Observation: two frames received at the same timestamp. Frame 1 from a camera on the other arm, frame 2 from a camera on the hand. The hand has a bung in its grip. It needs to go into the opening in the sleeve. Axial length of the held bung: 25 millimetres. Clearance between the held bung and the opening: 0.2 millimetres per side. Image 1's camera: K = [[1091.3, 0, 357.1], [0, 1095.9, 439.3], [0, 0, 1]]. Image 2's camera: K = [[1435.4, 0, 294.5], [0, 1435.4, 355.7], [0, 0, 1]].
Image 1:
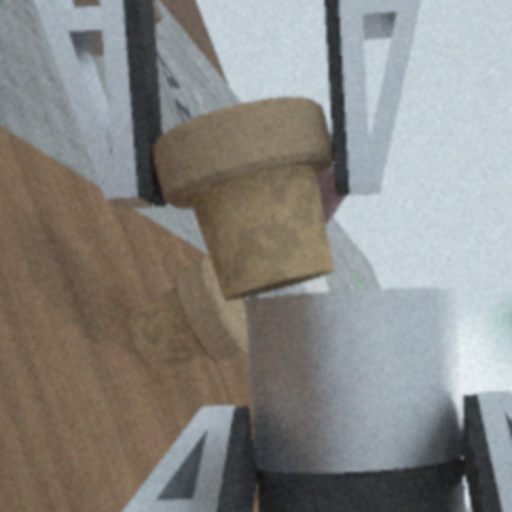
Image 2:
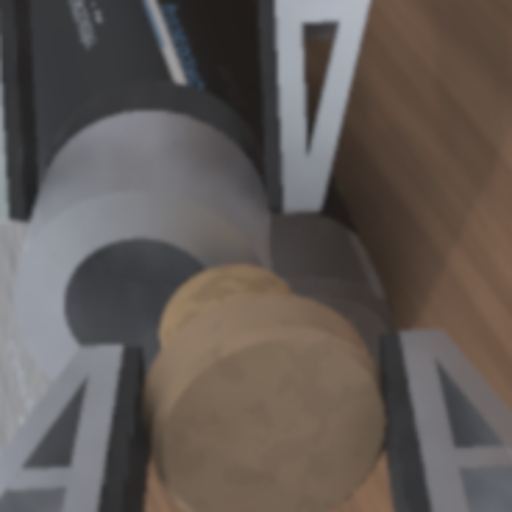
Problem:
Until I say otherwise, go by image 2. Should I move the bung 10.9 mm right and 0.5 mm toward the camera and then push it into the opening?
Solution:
Not yet. That move goes the wrong way. Tilt the bung's back end 12° left, pivoting on its leading end. Move the bung 10.9 mm left and 0.5 mm toward the camera. Then guide it straight in.
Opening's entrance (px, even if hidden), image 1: (350, 295)
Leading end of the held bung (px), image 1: (279, 285)
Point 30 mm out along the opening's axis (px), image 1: (339, 91)
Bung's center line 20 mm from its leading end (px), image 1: (244, 155)
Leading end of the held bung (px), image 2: (230, 328)
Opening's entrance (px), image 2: (142, 308)
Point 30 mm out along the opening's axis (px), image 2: (124, 450)
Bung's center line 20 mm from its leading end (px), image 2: (265, 415)
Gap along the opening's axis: 2.2 mm
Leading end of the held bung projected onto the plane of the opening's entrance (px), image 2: (231, 318)
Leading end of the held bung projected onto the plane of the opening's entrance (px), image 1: (280, 300)

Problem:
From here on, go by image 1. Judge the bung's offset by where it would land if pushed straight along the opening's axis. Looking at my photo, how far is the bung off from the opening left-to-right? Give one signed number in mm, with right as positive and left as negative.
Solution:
-10.6 mm

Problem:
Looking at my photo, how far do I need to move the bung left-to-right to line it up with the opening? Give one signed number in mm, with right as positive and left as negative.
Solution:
+10.6 mm
